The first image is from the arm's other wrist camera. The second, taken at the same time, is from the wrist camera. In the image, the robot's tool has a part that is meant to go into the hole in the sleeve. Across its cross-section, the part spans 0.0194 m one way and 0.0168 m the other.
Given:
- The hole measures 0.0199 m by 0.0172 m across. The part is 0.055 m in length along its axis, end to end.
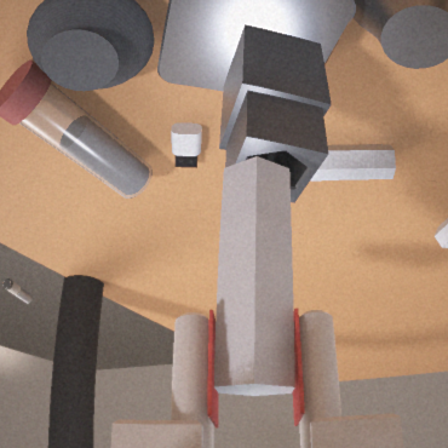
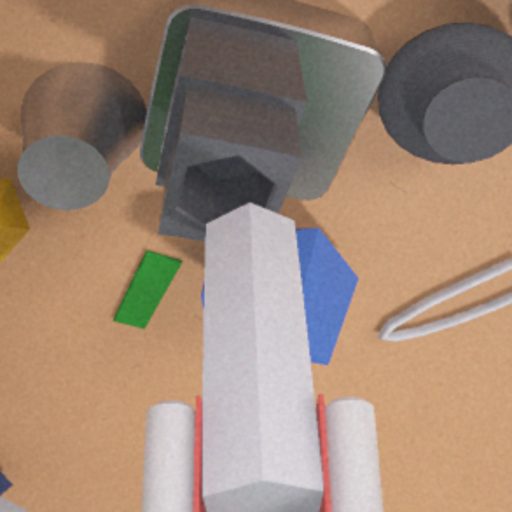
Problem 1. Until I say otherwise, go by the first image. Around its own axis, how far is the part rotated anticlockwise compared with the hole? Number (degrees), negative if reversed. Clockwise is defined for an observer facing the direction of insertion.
+16
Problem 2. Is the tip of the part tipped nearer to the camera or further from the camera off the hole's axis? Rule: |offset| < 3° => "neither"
neither
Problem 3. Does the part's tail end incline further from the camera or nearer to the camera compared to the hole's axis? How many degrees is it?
0°
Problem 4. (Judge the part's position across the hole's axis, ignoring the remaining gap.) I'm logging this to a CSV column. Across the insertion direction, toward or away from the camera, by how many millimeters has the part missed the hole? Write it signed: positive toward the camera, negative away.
6
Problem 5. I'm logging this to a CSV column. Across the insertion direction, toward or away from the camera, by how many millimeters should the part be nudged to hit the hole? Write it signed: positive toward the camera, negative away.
-6
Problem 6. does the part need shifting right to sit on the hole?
yes
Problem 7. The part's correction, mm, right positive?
5 mm
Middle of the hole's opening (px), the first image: (273, 173)
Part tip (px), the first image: (256, 179)
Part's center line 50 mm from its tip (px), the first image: (254, 366)
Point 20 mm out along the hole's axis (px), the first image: (275, 232)
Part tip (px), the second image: (250, 240)
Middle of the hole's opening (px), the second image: (225, 196)
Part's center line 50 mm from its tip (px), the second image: (261, 474)
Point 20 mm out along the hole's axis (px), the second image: (223, 268)
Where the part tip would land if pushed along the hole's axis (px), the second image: (250, 218)
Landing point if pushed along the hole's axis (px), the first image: (256, 160)
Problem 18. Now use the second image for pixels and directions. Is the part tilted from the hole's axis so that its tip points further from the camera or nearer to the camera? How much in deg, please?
0°
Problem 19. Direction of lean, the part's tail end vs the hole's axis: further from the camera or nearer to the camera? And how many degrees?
0°
